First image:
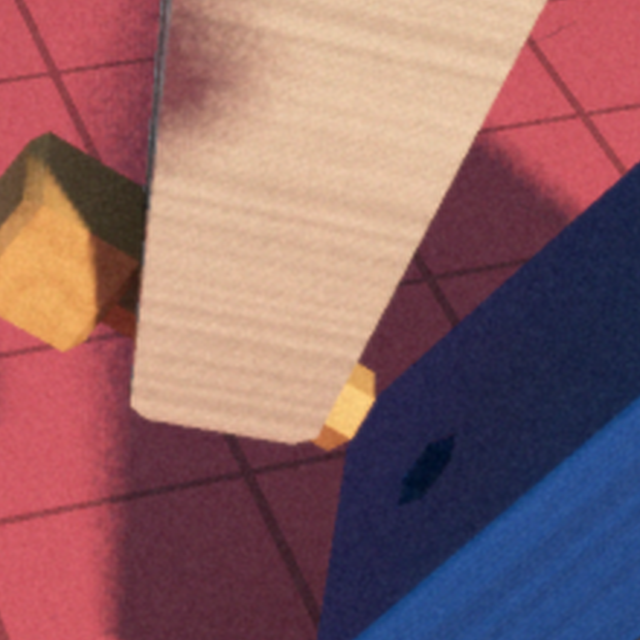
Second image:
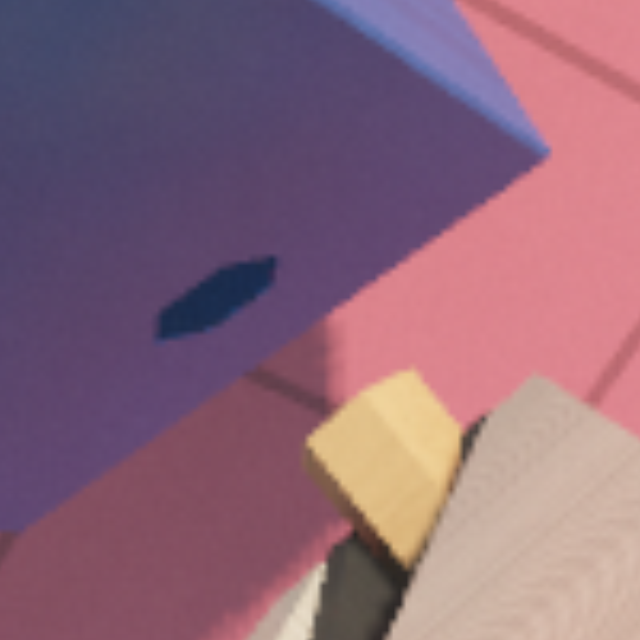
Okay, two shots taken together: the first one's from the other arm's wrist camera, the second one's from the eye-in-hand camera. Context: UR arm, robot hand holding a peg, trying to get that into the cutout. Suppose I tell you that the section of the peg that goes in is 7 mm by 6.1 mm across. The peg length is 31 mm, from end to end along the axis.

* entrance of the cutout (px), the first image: (426, 469)
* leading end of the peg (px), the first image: (350, 411)
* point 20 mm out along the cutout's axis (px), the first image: (228, 322)
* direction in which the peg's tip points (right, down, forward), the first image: [0.73, 0.44, 0.52]
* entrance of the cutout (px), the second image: (216, 299)
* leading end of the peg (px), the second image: (356, 417)
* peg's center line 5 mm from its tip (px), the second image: (423, 500)
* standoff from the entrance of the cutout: 9 mm
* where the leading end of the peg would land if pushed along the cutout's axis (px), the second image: (254, 254)
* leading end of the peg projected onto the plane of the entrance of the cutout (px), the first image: (440, 478)

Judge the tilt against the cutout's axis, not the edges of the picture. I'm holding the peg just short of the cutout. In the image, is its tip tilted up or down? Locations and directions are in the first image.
Up

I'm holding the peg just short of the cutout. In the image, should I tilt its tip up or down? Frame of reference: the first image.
Down

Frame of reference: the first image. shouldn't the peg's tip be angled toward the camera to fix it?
yes

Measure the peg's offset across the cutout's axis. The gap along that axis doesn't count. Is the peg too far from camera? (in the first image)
No

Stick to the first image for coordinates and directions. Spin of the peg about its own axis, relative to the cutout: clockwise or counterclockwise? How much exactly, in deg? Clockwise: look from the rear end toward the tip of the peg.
3° counterclockwise
